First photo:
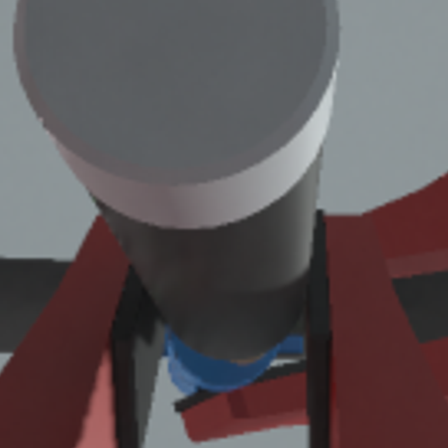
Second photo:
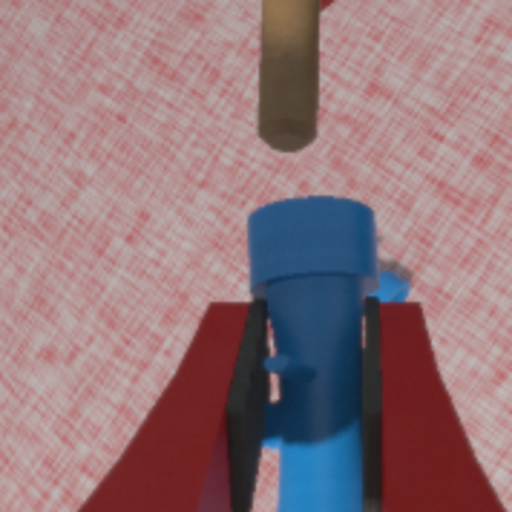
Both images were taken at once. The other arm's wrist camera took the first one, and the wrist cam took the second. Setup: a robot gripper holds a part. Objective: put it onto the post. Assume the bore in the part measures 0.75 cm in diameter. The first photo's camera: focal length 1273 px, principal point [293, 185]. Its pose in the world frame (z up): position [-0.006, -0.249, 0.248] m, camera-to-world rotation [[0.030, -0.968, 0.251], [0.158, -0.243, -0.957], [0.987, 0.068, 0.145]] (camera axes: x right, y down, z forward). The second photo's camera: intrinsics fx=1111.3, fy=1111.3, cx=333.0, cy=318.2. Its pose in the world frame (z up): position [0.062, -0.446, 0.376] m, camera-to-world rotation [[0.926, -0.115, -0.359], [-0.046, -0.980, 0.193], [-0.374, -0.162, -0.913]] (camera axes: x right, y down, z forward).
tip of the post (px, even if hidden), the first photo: [242, 336]
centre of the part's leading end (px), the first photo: [225, 329]
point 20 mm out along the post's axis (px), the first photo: [247, 356]
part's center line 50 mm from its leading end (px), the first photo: [201, 363]
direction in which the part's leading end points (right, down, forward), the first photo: [0.13, -0.22, -0.97]
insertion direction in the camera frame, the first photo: [0.01, -0.25, -0.97]
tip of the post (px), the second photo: [287, 143]
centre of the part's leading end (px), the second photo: [311, 216]
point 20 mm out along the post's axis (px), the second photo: [283, 309]
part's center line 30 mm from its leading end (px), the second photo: [325, 484]
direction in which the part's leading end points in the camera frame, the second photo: [-0.06, -0.97, 0.22]
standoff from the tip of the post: 8.3 mm
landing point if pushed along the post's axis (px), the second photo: [312, 150]
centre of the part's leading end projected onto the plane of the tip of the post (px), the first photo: [222, 319]

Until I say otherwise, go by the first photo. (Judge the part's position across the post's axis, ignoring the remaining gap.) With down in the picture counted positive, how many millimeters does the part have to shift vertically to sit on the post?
2.1 mm

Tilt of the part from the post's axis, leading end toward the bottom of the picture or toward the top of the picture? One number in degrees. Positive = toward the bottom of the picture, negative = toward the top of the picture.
+1

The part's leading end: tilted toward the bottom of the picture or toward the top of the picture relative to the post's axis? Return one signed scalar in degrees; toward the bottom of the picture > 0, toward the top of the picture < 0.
+1

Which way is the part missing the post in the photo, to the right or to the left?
It's missing it to the left.

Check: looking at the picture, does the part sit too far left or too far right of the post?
Too far left

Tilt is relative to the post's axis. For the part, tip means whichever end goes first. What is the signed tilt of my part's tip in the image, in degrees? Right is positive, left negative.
7°

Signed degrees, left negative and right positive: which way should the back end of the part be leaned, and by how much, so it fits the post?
+7°

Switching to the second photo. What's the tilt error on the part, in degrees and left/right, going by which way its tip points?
4° left

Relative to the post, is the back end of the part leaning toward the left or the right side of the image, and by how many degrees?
Toward the right side, 4 degrees
